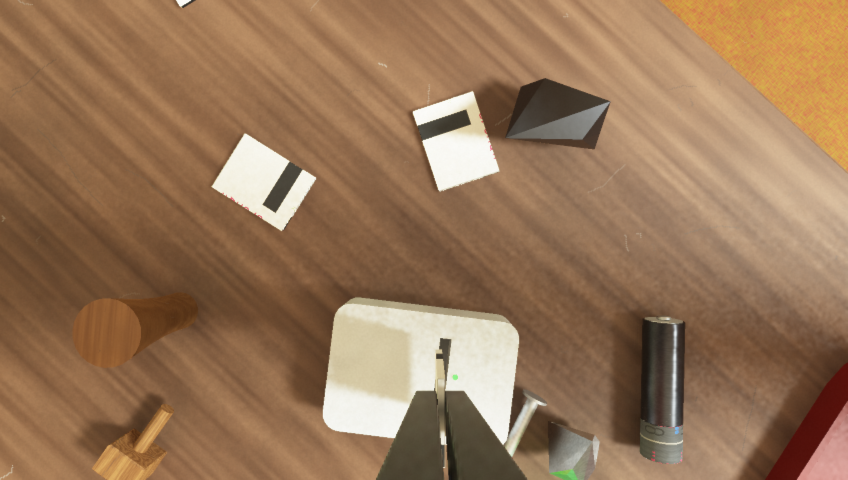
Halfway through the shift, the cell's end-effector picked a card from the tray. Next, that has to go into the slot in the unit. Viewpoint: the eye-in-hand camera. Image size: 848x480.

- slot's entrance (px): (441, 375)
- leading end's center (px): (438, 385)
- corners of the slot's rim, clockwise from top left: (440, 337), (451, 339), (442, 413), (431, 411)
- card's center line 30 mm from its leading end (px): (441, 420)
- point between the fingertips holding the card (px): (440, 398)
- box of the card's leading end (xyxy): [435, 349, 442, 421]
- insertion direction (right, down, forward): [0.01, 0.00, 1.00]
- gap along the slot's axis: 10.3 mm
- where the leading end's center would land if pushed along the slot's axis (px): (438, 376)
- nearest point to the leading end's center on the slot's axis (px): (442, 384)
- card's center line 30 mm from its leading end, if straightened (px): (440, 418)

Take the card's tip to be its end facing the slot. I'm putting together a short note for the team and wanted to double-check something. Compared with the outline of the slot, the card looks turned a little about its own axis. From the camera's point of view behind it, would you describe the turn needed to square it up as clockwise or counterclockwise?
Clockwise

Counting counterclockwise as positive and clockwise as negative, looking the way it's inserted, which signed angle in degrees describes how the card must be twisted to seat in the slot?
-7°

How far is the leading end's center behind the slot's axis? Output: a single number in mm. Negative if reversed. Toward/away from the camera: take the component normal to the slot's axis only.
+0.4

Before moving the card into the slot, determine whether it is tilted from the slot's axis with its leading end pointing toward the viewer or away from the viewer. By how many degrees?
toward, 1°
